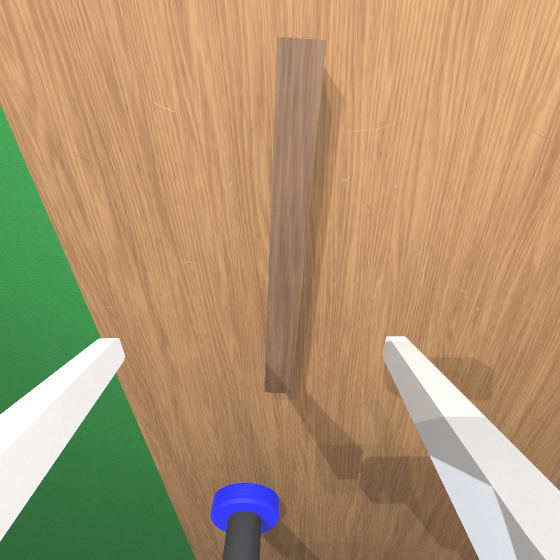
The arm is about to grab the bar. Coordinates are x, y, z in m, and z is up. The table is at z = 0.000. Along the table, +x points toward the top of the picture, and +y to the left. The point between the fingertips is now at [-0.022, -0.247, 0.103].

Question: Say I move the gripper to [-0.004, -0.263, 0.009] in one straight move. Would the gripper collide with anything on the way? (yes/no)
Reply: no

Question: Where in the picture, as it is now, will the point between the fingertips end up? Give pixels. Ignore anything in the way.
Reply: [286, 239]

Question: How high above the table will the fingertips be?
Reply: 0.009 m

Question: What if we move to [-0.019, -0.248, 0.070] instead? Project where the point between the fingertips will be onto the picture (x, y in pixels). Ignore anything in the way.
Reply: [261, 300]

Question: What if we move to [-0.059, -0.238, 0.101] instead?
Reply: [239, 403]

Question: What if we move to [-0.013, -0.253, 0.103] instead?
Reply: [270, 329]

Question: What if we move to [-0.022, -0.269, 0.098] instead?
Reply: [306, 337]
